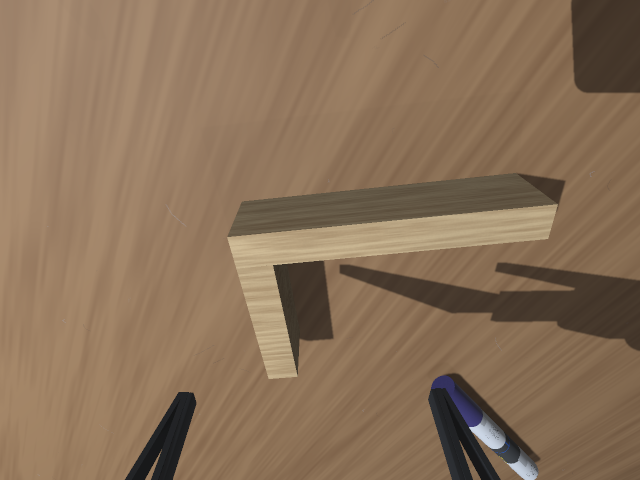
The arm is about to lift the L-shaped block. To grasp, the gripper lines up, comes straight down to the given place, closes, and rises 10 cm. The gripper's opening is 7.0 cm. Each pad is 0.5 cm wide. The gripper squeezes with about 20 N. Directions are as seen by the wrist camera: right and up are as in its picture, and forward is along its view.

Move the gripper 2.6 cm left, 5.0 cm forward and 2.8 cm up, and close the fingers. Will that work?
Yes.

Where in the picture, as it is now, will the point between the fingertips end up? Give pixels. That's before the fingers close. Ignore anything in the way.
(256, 280)

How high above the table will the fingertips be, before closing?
2.5 cm

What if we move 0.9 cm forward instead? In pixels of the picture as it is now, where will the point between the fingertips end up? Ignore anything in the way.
(313, 382)

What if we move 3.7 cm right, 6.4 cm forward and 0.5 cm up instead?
(392, 325)
